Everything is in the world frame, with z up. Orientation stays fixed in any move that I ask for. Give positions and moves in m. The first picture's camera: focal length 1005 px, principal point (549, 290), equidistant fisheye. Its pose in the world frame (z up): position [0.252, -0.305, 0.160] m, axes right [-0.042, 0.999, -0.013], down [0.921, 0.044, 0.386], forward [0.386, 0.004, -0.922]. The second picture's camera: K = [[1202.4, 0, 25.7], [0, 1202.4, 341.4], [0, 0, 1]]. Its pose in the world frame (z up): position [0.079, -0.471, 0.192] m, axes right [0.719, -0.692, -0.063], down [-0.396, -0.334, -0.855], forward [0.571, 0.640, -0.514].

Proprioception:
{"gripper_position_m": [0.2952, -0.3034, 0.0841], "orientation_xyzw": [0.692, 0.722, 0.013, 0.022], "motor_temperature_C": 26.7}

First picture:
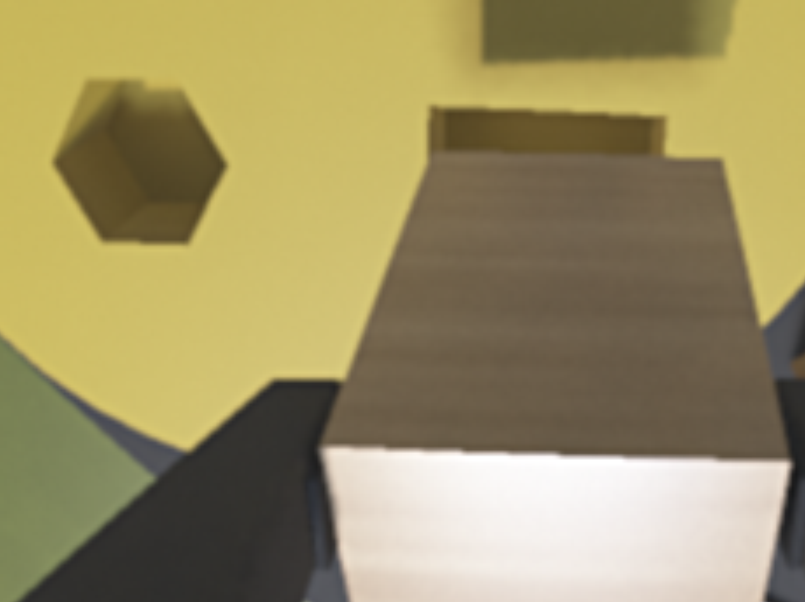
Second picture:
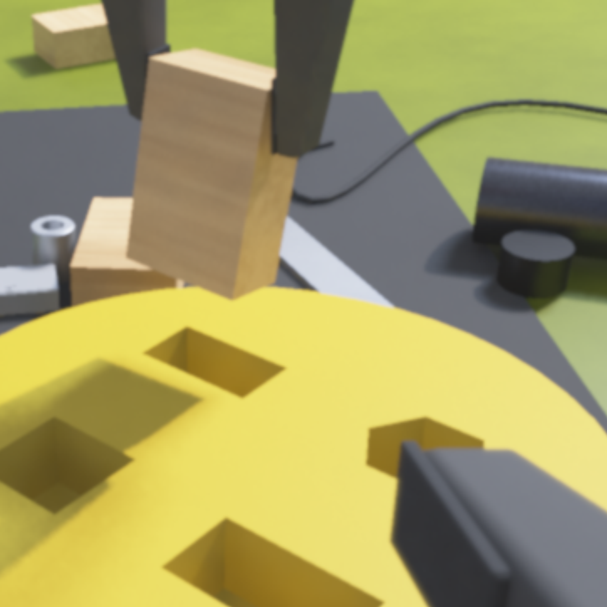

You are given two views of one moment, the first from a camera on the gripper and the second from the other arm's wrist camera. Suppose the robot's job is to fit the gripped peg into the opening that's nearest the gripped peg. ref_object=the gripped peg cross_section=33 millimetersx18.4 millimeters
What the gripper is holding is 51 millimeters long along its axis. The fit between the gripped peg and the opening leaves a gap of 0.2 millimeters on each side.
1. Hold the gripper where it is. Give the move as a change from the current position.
[0.0000, 0.0000, 0.0000]
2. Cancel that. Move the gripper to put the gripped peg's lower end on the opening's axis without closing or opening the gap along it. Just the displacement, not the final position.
[0.0014, -0.0040, 0.0000]
